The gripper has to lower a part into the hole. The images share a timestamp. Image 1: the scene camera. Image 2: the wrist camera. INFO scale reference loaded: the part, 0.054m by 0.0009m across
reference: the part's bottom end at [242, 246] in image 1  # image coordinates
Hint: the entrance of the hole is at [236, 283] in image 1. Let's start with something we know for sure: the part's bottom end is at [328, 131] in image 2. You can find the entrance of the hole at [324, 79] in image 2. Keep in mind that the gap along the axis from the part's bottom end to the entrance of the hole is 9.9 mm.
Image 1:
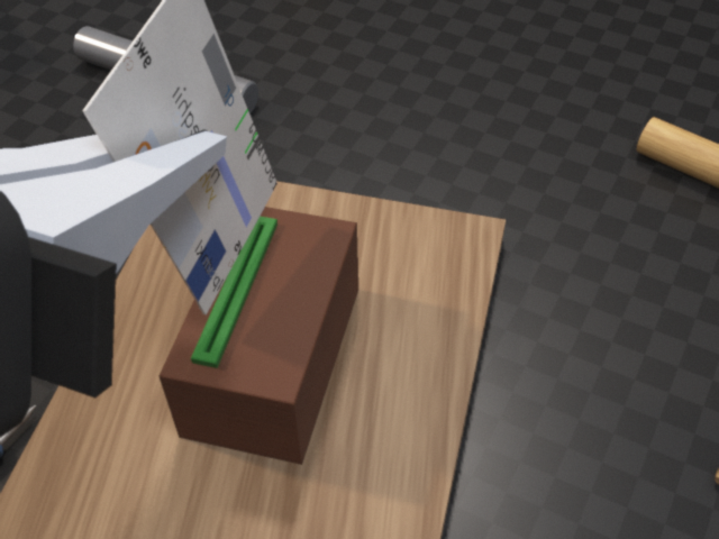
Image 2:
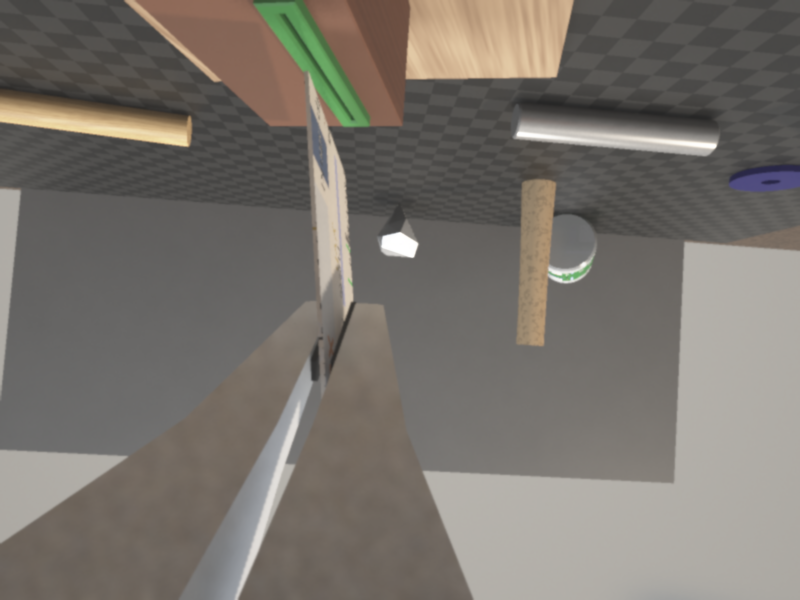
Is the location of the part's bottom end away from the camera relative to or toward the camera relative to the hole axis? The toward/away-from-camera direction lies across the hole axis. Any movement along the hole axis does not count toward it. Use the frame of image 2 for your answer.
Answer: away
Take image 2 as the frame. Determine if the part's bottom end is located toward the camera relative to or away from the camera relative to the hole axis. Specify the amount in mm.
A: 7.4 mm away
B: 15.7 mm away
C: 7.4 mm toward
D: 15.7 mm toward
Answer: A
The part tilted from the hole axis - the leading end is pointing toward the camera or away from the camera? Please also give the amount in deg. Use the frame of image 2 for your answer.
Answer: away, 8°
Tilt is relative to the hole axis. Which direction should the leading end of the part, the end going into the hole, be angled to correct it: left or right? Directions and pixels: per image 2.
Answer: right
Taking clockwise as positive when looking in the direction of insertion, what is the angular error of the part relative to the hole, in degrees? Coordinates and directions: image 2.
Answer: 8°
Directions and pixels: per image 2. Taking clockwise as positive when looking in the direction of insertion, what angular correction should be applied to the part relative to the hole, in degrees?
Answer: -8°
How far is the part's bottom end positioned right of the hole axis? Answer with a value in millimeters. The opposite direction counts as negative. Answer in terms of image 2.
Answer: 1.9
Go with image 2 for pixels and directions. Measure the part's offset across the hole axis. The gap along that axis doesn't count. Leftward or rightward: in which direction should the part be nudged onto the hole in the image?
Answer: Leftward
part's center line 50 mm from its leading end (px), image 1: [189, 136]
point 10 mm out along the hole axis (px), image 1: [232, 263]
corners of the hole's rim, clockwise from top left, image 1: [259, 225], [263, 226], [210, 348], [206, 348]
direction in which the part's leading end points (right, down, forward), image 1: [0.20, 0.59, 0.78]
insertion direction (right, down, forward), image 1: [0.02, 0.64, 0.76]
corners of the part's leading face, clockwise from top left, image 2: [305, 74], [309, 73], [344, 172], [341, 172]
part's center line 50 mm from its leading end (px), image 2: [340, 327]
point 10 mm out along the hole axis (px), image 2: [321, 120]
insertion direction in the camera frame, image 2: [0.07, -1.00, 0.05]
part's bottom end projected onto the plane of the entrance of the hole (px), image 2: [331, 93]
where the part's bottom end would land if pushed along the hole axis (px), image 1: [245, 266]
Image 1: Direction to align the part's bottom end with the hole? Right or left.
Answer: left
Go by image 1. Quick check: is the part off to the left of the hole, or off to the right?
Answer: It's off to the right.
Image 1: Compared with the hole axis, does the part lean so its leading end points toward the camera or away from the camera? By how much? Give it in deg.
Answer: away, 1°
